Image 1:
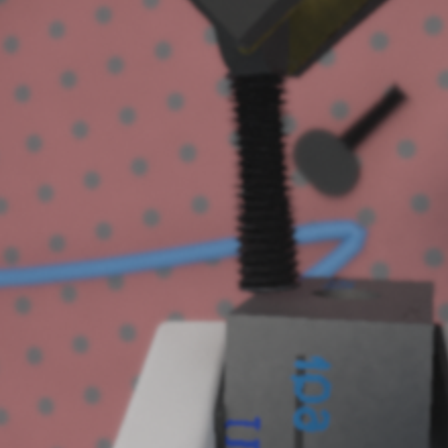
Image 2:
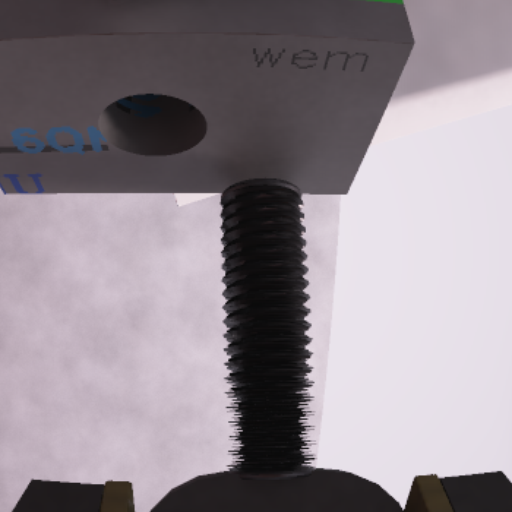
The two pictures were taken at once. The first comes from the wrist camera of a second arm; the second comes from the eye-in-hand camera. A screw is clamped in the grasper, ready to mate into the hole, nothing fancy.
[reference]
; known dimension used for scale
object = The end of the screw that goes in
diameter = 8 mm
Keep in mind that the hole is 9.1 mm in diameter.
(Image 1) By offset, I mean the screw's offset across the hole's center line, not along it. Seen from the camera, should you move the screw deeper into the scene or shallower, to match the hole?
Deeper
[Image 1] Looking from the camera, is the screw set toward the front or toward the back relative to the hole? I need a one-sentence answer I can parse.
It is set toward the front.
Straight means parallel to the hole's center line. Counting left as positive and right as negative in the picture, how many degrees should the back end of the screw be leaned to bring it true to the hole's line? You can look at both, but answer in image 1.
-5°
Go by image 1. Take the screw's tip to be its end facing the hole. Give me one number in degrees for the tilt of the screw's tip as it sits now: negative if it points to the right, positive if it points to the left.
-5°
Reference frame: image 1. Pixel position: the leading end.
(269, 288)
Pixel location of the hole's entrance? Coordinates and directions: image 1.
(346, 294)
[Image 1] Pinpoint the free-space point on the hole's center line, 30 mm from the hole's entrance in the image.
(354, 61)
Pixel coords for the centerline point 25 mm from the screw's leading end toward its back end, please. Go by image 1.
(257, 79)
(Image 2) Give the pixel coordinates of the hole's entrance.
(152, 127)
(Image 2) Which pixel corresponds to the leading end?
(261, 194)
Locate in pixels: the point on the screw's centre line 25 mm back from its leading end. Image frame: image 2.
(271, 466)
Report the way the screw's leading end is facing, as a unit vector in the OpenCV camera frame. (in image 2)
[-0.02, -0.95, 0.31]
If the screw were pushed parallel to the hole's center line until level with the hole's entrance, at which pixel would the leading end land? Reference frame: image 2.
(260, 178)
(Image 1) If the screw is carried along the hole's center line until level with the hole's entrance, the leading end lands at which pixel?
(269, 302)
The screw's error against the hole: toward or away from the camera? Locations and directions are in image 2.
Away
